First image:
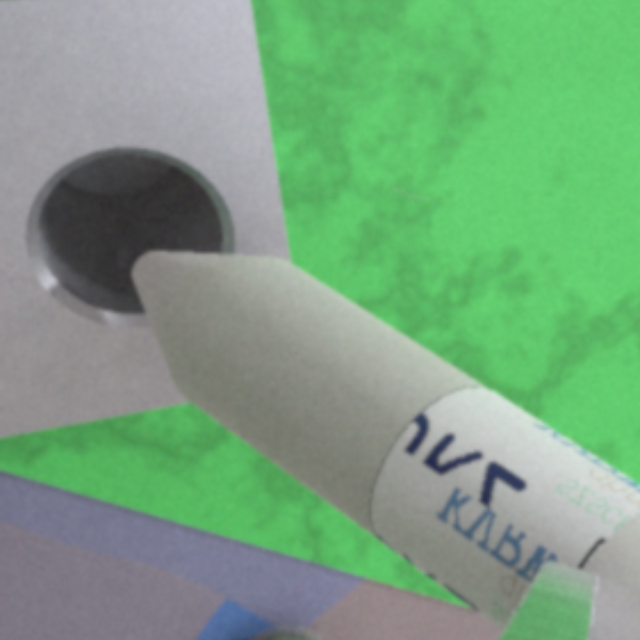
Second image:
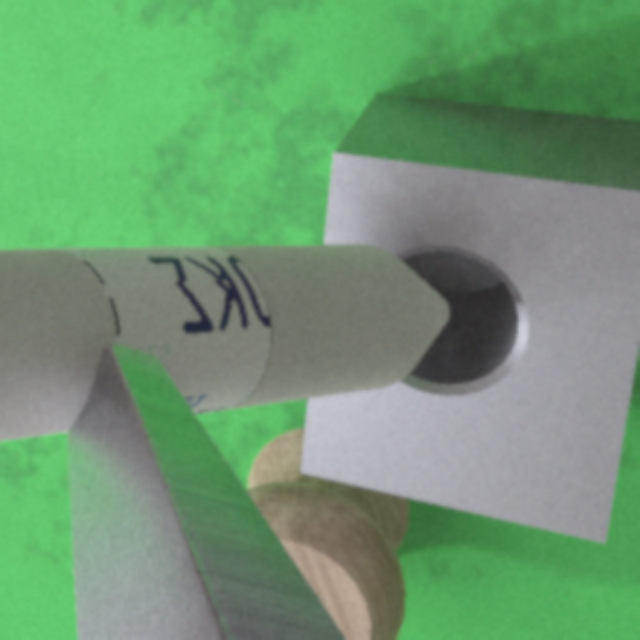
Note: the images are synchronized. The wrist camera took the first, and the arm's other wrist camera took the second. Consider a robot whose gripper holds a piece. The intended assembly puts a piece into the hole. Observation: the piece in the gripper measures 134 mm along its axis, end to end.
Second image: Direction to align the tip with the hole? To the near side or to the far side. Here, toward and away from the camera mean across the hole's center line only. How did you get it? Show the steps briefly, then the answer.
The second image: tip at [433, 310], hole at [441, 321]
The first image: tip at [150, 270], hole at [133, 240]
Let g be the gap along the axis, d the offset away from the second image's camera, and s the offset to the right in the second image
s ≈ -1.8 mm
In the second image it looks -1.6 mm out along the axis: 0.35 g + 0.94 d + 0.01 s = -1.6
In the first image it looks 4.9 mm out along the axis: 0.37 g - 0.92 d - 0.1 s = 4.9
Solving: g = 4.5 mm, d = -3.3 mm
Answer: far side
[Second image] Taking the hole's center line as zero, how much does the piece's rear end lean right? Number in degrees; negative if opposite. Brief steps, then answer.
Tip at [433, 310]
50 mm back along its center line: [270, 323]
If it were straight, that would be at [407, 416]
The difference has a component of 156.9 px left
At about 6.52 px/mm, that's 156.9 / 6.52 = 24.1 mm
Its rear end leans asin(24.1 / 50) = 29° that way, so its tip points right
Answer: -29
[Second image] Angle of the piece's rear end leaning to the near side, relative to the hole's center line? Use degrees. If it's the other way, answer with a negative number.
8
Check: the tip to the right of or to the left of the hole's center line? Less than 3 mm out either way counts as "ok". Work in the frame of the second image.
ok
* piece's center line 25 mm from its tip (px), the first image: [251, 338]
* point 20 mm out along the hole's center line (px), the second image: [433, 358]
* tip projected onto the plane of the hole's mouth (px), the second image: [435, 303]
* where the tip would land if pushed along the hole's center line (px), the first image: [147, 259]
